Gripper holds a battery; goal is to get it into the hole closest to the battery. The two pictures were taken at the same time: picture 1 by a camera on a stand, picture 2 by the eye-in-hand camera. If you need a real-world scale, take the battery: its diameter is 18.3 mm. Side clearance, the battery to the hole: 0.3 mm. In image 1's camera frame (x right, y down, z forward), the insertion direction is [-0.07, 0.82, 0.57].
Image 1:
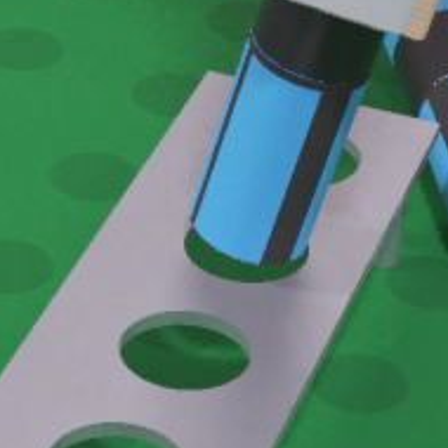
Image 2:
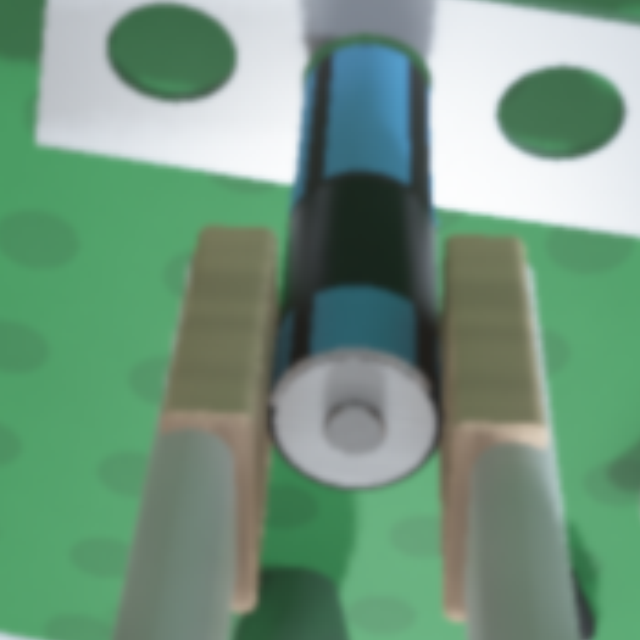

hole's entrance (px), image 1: (246, 246)
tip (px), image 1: (247, 228)
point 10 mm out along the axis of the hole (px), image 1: (251, 191)
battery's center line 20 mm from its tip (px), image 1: (286, 121)
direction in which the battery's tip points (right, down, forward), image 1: [-0.28, 0.77, 0.58]
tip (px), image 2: (366, 100)
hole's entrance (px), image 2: (367, 84)
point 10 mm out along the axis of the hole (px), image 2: (365, 133)
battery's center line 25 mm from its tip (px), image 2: (362, 201)
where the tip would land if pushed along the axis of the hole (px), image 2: (367, 84)
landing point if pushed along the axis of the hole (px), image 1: (246, 246)
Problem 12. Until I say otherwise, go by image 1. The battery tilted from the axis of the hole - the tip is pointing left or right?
left
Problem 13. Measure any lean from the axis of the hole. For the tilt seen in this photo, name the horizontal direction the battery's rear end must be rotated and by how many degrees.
Left, 12°
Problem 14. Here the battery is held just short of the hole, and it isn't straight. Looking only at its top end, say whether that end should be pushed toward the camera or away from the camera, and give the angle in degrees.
Away from the camera, 2°
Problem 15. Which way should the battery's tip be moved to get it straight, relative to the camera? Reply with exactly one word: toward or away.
toward
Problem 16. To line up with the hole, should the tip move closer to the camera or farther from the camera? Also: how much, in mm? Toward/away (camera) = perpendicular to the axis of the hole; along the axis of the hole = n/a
0.0 mm
